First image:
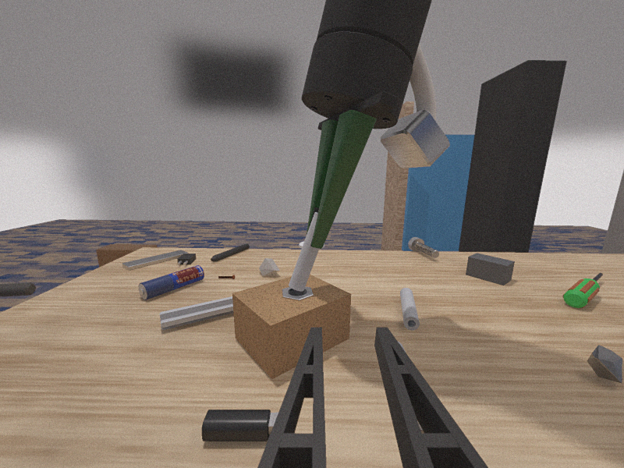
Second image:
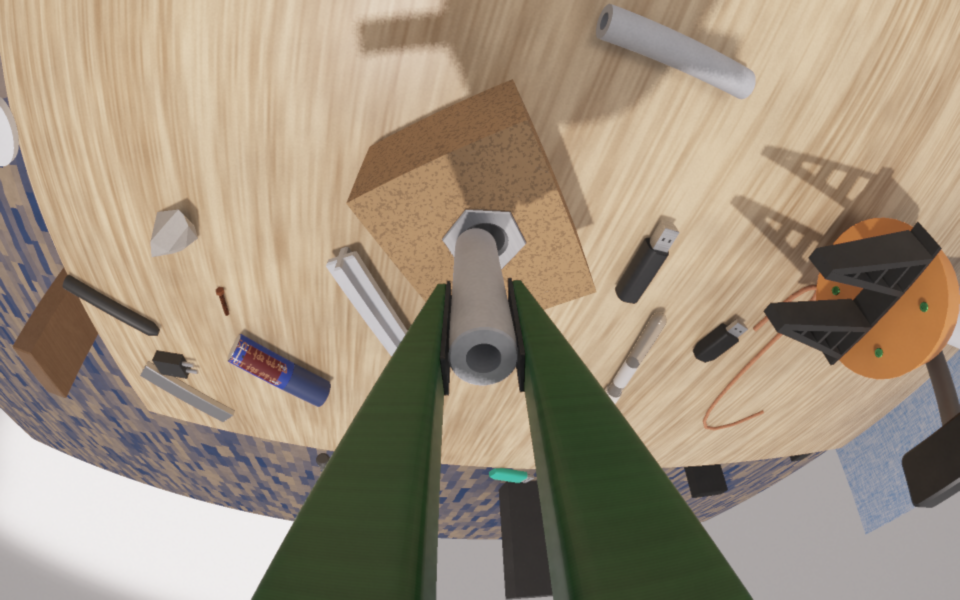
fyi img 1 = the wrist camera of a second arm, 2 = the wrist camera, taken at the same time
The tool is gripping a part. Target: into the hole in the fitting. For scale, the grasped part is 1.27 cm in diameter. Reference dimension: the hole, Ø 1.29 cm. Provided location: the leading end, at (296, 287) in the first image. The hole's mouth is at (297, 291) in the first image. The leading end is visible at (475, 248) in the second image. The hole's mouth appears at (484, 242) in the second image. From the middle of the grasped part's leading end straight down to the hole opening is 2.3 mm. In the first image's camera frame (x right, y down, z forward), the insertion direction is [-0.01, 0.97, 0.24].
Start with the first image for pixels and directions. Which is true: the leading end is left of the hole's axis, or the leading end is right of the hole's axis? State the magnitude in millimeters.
1 mm left
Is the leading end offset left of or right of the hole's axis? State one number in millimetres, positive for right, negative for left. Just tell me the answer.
-1
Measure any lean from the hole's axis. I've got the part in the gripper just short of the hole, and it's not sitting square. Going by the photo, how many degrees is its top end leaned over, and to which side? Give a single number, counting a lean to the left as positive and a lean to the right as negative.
-20°
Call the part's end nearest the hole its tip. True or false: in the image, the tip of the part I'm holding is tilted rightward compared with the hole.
False
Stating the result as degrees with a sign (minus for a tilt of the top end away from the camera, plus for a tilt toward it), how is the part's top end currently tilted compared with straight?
-4°
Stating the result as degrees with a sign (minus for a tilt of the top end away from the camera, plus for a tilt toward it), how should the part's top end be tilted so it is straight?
+4°
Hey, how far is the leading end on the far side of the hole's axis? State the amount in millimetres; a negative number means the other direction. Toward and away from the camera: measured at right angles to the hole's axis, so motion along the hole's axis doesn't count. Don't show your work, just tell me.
3
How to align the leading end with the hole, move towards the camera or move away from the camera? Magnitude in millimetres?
3 mm towards
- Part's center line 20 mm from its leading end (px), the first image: (304, 263)
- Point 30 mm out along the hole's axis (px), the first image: (297, 254)
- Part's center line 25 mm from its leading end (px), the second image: (478, 280)
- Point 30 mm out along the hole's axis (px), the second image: (489, 314)
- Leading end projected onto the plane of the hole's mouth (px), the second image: (475, 243)
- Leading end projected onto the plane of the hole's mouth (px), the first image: (296, 290)
